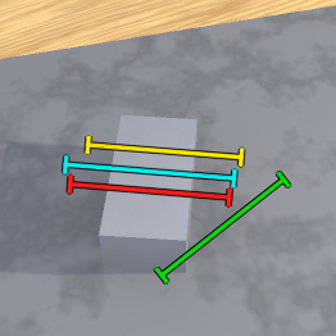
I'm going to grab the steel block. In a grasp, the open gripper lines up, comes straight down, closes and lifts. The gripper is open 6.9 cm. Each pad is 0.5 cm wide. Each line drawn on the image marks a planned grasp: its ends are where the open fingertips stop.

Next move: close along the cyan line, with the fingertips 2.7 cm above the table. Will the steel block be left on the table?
Yes.
